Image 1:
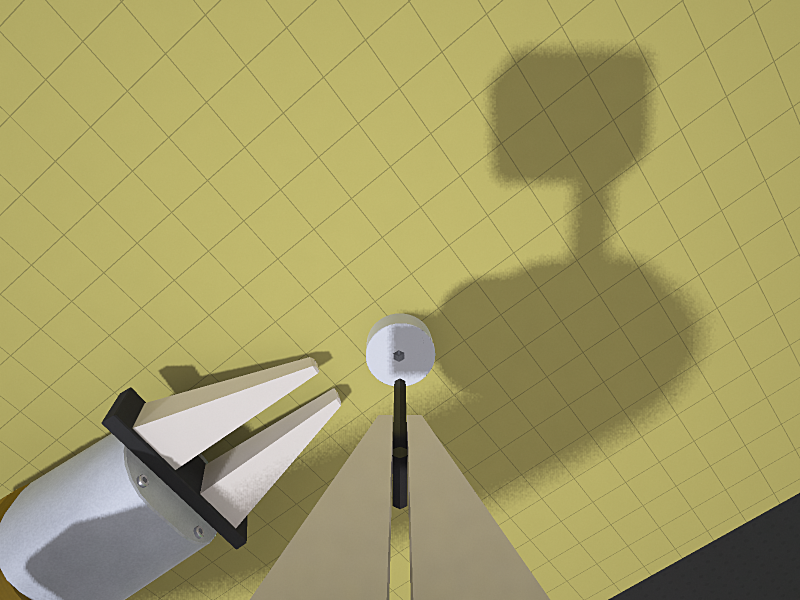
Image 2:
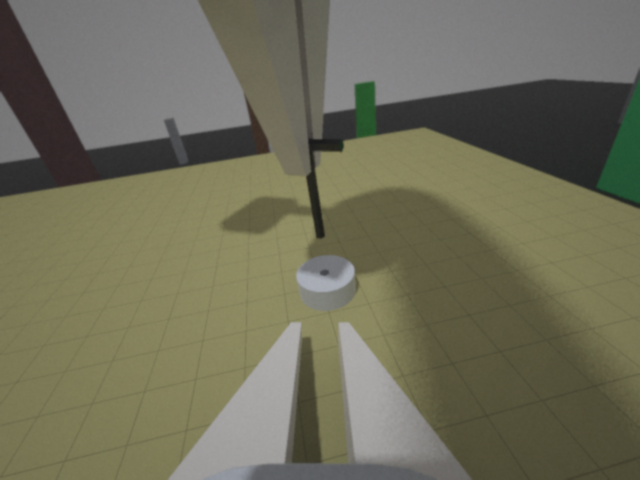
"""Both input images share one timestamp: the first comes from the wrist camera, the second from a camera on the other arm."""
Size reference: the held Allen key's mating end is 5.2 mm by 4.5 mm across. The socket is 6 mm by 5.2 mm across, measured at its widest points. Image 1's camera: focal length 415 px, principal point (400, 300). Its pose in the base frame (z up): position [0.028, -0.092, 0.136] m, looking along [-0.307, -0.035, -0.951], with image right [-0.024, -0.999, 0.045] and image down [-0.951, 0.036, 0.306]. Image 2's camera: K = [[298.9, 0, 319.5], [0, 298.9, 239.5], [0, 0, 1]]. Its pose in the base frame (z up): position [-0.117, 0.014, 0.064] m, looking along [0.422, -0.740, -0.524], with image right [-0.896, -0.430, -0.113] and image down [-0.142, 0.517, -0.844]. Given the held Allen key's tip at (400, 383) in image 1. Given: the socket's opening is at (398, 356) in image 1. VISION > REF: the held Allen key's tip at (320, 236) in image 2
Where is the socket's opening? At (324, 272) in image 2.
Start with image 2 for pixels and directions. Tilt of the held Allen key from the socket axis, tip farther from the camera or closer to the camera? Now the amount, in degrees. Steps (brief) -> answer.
Tip at (320, 236)
30 mm back along its center line: (311, 180)
If it were straight, that would be at (313, 178)
The difference has a component of 0.9 px closer to the camera
At about 0.79 px/mm, that's 0.9 / 0.79 = 1.1 mm
Its back end leans asin(1.1 / 30) = 2° that way, so its tip points farther from the camera
Answer: farther, 2°
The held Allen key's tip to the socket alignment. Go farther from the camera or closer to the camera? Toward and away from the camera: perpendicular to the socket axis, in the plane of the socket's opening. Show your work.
Image 2: tip at (320, 236), socket at (324, 272)
Image 1: tip at (400, 383), socket at (398, 356)
Let g be the gap along the axis, d the offset away from image 2's camera, and s the offset to the right in image 2
s ≈ 0.5 mm
In image 2 it looks 17.9 mm out along the axis: 0.79 g + 0.61 d = 17.9
In image 1 it looks -0.7 mm across the axis (right is positive): 0.9 d + 0.44 s = -0.7
Solving: g = 23.4 mm, d = -1.0 mm
Answer: farther
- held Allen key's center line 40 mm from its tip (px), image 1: (400, 447)
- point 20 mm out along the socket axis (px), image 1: (401, 377)
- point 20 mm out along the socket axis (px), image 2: (320, 241)
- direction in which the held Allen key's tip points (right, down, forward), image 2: [0.13, 0.82, 0.56]
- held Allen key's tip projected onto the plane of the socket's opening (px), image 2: (325, 273)
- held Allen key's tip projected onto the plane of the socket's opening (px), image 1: (397, 357)
